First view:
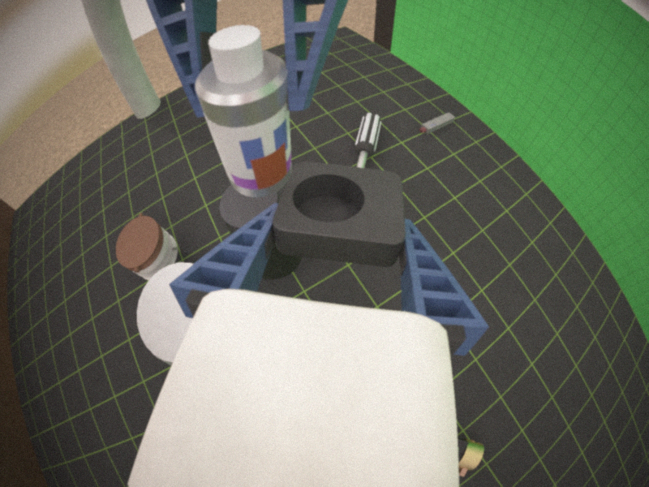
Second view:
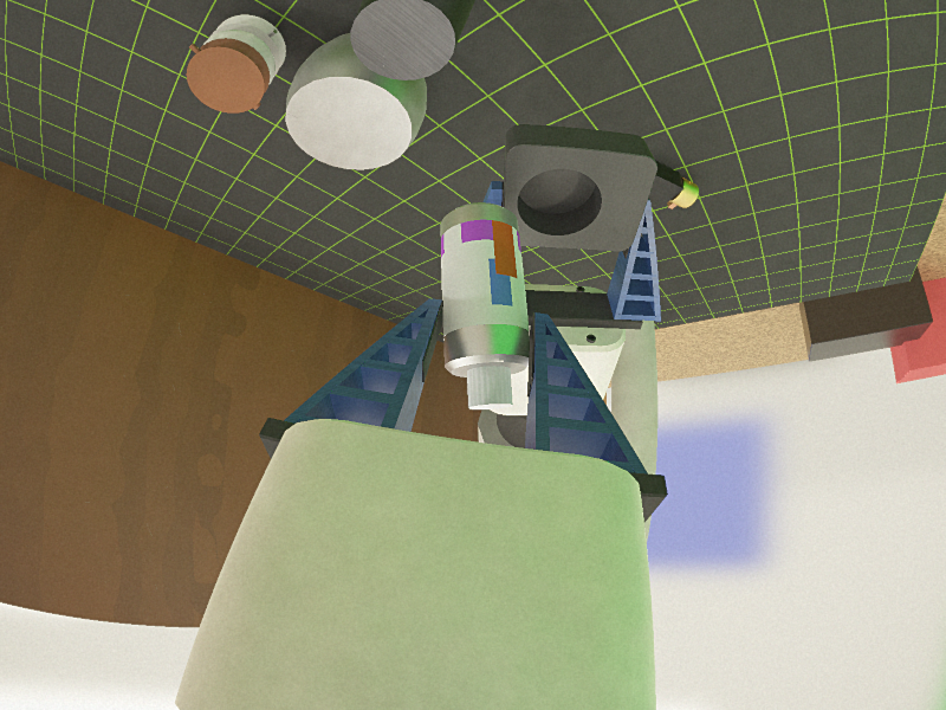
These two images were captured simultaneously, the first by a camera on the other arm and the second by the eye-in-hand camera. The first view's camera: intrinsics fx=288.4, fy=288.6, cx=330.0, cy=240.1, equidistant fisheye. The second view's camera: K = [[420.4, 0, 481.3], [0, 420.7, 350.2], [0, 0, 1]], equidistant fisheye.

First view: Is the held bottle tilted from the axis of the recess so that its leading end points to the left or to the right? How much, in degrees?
0°
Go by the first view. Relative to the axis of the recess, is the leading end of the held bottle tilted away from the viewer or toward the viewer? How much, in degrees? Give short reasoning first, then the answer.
If it were straight, the held bottle would be seen about 54° from end-on
It's seen about 35° from end-on
Its rear end leans 54 - 35 = 19° toward the viewer, so its leading end points away from the viewer
Answer: Away, 19°
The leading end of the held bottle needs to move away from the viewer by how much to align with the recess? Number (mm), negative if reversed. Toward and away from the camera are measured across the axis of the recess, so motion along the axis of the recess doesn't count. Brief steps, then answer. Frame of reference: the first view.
The first view: leading end at (260, 171), recess at (328, 196)
The second view: leading end at (478, 221), recess at (559, 204)
Let g be the gap along the axis, d the offset away from the first view's camera, and s the offset to the right in the first view
s ≈ -30.7 mm
In the first view it looks 10.0 mm out along the axis: 0.75 g + 0.66 d + 0.1 s = 10.0
In the second view it looks 1.3 mm out along the axis: 0.61 g - 0.79 d = 1.3
Solving: g = 11.2 mm, d = 7.0 mm
Answer: -7.0
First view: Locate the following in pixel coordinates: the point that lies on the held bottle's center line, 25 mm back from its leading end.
(252, 136)
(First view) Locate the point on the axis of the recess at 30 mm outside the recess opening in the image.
(331, 140)
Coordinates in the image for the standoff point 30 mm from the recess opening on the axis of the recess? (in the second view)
(568, 256)
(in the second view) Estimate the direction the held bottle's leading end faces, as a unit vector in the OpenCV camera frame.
[-0.06, -0.97, 0.25]
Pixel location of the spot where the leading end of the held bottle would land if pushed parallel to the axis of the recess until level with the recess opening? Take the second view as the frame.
(479, 203)
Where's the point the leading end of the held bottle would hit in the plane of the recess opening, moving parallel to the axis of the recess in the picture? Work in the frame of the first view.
(263, 190)
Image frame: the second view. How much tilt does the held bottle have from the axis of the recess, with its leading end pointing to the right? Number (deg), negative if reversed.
-3
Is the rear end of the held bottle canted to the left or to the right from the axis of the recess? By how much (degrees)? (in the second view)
Right, 3°
